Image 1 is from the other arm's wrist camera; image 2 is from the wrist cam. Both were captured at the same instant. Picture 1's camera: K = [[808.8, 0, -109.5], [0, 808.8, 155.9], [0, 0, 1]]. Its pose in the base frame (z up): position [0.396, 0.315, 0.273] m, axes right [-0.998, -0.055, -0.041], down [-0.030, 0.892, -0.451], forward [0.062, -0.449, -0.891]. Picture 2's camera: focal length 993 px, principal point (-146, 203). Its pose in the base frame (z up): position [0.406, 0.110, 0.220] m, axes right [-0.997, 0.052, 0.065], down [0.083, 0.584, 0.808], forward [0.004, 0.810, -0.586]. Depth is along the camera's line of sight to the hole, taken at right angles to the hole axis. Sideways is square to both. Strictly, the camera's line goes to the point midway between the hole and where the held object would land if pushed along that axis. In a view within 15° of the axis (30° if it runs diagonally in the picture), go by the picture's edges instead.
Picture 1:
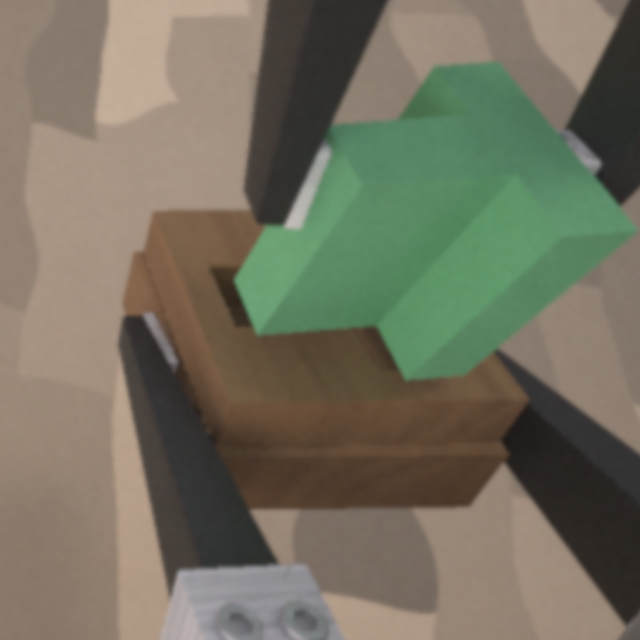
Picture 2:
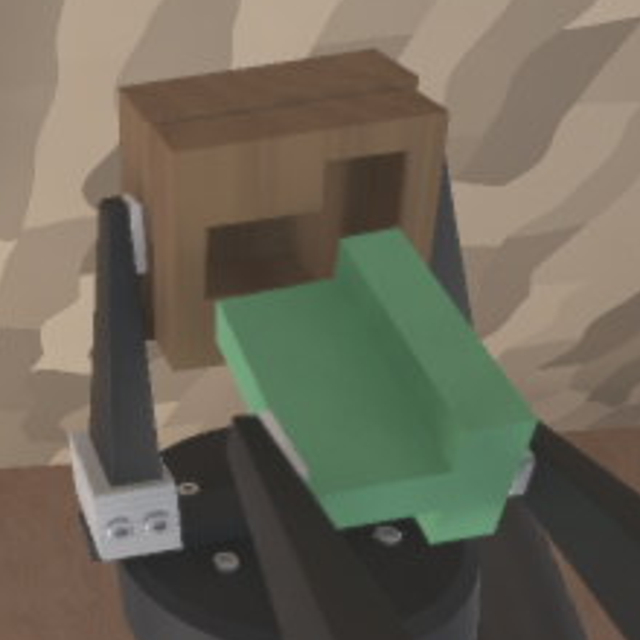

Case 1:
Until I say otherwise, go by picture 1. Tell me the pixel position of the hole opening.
(317, 292)
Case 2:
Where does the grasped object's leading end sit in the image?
(331, 299)
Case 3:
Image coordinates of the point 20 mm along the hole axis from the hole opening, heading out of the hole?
(352, 209)
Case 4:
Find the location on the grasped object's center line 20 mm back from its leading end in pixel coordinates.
(384, 233)
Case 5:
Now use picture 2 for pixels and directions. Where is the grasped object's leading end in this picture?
(300, 304)
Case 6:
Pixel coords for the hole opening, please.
(302, 250)
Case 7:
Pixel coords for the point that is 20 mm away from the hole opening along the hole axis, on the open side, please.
(355, 310)
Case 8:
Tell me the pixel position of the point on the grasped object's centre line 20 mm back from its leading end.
(350, 391)
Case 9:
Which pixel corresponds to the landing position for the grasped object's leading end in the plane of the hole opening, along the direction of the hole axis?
(286, 286)
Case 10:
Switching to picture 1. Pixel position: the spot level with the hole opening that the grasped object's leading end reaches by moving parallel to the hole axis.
(321, 323)
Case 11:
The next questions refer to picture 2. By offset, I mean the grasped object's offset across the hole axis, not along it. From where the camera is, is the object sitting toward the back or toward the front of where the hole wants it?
back
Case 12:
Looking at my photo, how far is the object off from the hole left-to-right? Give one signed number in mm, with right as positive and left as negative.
-6 mm
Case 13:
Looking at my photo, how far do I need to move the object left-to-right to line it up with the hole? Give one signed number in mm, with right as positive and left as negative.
+6 mm
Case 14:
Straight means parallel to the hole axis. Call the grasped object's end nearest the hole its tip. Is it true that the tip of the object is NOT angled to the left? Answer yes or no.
yes
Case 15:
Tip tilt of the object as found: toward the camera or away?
As found, the tip is tilted 11° toward the camera.
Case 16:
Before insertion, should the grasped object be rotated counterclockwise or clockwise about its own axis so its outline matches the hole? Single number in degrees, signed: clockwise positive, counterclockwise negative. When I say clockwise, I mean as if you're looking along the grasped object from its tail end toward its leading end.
4
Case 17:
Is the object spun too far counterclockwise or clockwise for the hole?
Counterclockwise
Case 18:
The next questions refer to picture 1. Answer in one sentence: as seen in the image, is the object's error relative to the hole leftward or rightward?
Its error is rightward.
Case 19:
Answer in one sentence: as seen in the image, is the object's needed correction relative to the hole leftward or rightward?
Its needed correction is leftward.
